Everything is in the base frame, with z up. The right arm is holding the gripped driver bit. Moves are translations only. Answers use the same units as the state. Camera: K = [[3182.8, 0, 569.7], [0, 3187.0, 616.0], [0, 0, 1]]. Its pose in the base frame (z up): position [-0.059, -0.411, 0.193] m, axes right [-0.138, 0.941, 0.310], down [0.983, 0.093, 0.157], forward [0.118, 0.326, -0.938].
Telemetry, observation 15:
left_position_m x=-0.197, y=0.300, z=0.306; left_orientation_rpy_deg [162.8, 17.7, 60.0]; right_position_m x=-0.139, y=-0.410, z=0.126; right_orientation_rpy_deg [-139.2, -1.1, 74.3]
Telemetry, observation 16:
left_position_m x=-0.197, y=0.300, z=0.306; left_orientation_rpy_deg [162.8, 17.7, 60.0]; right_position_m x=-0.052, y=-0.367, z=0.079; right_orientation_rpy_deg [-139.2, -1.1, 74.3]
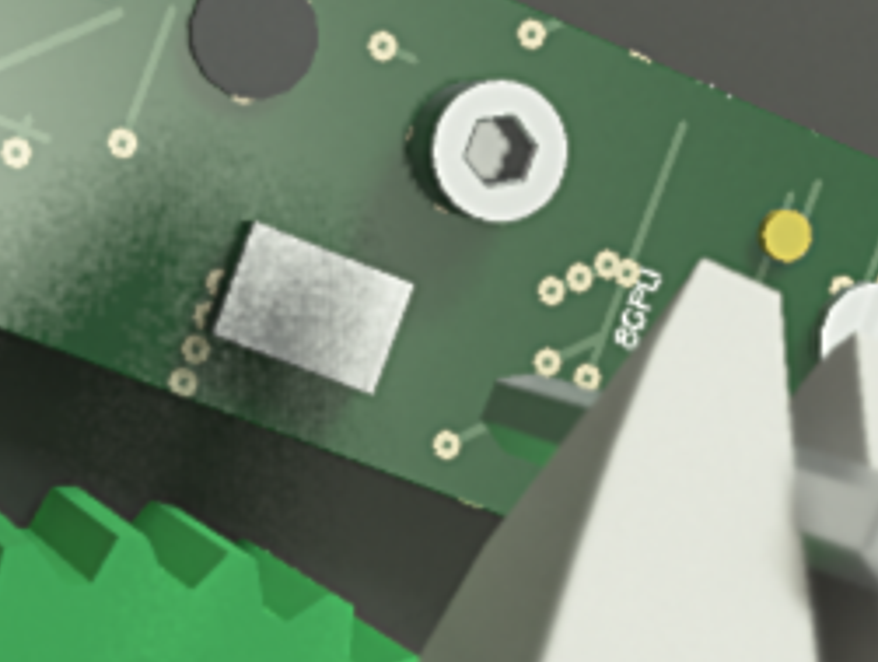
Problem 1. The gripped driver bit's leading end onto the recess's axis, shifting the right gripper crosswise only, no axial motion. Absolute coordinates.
x=-0.064, y=-0.357, z=0.079
